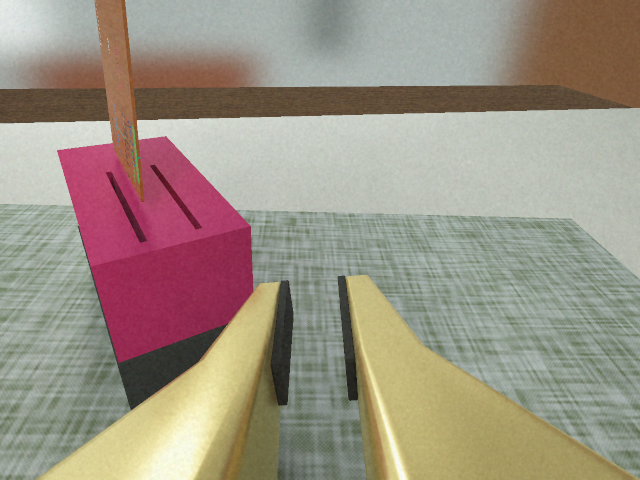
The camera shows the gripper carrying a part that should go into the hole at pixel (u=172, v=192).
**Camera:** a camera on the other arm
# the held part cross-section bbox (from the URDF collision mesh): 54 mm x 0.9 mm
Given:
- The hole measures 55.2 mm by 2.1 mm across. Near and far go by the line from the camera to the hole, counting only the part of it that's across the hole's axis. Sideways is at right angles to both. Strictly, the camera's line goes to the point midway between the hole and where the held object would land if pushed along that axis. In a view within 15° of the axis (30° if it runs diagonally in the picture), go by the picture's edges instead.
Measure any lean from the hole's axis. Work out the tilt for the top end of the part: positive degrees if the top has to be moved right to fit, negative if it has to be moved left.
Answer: -4°

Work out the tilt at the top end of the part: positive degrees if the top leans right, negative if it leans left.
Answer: +4°

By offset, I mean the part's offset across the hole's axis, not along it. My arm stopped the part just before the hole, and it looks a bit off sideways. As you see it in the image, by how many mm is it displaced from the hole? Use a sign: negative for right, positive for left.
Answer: +13.6 mm

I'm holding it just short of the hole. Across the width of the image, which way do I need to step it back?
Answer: To the right.

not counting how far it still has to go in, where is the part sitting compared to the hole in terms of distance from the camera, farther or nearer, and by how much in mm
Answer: farther, 16.0 mm

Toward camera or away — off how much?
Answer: 16.0 mm away from the camera.

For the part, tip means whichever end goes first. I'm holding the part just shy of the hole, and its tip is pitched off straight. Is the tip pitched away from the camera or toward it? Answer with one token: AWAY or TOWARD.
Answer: TOWARD

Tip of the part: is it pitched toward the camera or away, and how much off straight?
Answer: Toward, 2°

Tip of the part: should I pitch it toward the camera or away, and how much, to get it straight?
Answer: Away, 2°
